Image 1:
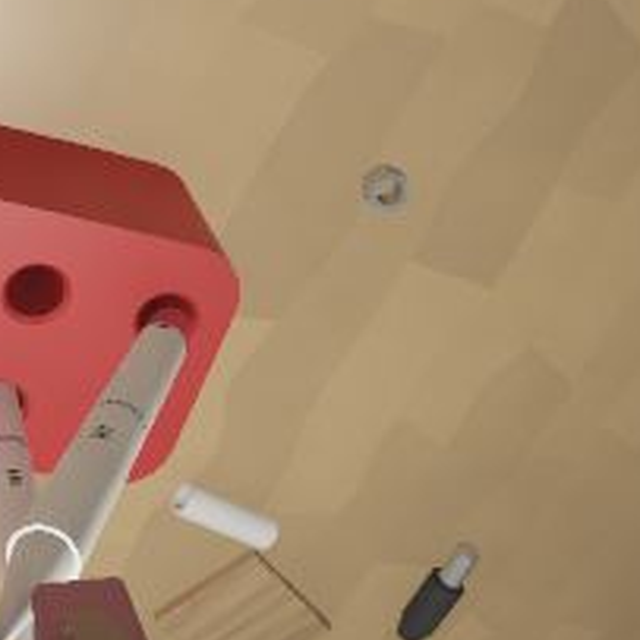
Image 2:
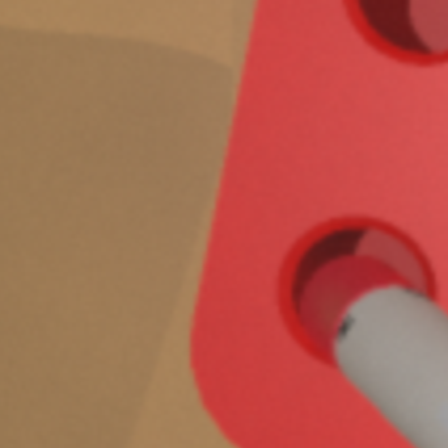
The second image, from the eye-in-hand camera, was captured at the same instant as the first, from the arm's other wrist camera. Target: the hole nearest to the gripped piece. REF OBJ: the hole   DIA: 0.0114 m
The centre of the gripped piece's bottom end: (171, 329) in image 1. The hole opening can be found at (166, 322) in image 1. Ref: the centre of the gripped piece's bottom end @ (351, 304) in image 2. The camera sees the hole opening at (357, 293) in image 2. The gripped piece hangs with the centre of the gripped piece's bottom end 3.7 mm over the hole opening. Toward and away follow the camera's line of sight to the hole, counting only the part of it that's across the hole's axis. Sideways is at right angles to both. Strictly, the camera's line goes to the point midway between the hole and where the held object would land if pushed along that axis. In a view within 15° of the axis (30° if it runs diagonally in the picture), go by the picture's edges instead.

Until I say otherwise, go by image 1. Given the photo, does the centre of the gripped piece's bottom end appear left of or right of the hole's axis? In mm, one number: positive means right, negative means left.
+0.3
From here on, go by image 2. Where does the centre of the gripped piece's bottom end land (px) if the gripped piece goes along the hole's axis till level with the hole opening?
(358, 301)
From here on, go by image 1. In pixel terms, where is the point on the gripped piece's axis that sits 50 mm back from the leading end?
(118, 425)
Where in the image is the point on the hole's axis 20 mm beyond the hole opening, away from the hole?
(191, 379)
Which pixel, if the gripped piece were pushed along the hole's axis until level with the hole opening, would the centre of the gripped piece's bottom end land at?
(166, 319)
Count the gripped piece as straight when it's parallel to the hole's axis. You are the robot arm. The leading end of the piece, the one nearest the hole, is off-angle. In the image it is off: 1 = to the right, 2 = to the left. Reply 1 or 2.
1
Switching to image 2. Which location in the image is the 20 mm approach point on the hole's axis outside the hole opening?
(318, 311)
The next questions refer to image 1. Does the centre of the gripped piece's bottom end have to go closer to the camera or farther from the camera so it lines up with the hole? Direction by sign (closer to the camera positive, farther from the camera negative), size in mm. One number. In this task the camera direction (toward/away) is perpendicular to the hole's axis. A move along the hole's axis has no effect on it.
-0.6
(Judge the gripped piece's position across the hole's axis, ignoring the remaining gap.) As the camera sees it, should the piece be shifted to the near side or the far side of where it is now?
the far side
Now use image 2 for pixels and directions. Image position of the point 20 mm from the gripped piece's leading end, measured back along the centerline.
(424, 372)
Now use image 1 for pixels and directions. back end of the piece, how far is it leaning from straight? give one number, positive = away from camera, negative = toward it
-22.5°
